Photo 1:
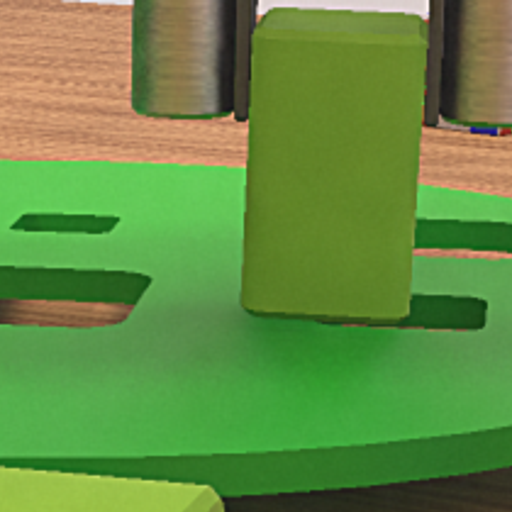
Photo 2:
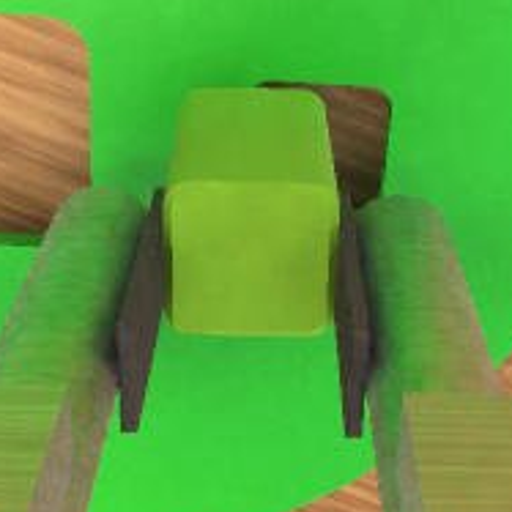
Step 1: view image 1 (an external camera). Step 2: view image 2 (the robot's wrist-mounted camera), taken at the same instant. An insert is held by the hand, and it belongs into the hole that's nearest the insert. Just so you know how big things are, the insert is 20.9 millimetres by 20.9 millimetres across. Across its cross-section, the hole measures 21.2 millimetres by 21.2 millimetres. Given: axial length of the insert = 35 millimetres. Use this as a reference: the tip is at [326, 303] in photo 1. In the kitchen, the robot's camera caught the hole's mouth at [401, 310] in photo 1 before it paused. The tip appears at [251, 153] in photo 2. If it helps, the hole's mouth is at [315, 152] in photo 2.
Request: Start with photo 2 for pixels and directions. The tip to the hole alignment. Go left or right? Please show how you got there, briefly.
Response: Tip at [251, 153], hole at [315, 152]
Gap along the axis ≈ 0.6 mm
Pushed straight in, it lands at [251, 151]
Its miss has a component of 63.8 px left
Scale that way ≈ 6.75 px/mm
Offset = 63.8 / 6.75 = 9.5 mm
So: right
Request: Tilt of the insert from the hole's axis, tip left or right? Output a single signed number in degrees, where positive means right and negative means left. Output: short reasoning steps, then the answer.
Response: Tip at [251, 153]
30 mm back along its center line: [250, 245]
If it were straight, that would be at [245, 238]
The difference has a component of 5.0 px right
At about 8.09 px/mm, that's 5.0 / 8.09 = 0.6 mm
Its back end leans asin(0.6 / 30) = 1° that way, so its tip points left
So: -1
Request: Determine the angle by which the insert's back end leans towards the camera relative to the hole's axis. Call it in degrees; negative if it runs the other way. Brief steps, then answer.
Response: If it were straight, the insert would be seen about 20° from end-on
It's seen about 22° from end-on
Its back end leans 22 - 20 = 2° away from the camera, so its tip points towards the camera
So: -2
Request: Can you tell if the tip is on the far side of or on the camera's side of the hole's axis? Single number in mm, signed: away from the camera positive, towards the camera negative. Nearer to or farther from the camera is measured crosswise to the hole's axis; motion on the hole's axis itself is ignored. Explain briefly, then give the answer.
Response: Photo 2: tip at [251, 153], hole at [315, 152]
Photo 1: tip at [326, 303], hole at [401, 310]
Let g be the gap along the axis, d the offset away from photo 2's camera, and s the offset to the right in photo 2
s ≈ -9.5 mm
In photo 2 it looks -0.7 mm out along the axis: 0.35 g + 0.93 d + 0.08 s = -0.7
In photo 1 it looks 0.6 mm out along the axis: 0.98 g - 0.21 d + 0.01 s = 0.6
Solving: g = 0.7 mm, d = -0.2 mm
So: -0.2
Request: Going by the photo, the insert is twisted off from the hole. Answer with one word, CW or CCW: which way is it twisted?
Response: CCW
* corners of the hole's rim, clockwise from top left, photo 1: [323, 290], [488, 297], [484, 332], [310, 324]
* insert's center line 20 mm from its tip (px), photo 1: [335, 145]
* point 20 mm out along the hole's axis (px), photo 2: [319, 205]
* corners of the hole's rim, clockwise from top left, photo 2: [247, 79], [394, 87], [379, 221], [241, 214]
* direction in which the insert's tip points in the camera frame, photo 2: [-0.02, -0.46, 0.89]
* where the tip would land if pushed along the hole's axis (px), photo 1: [326, 308]
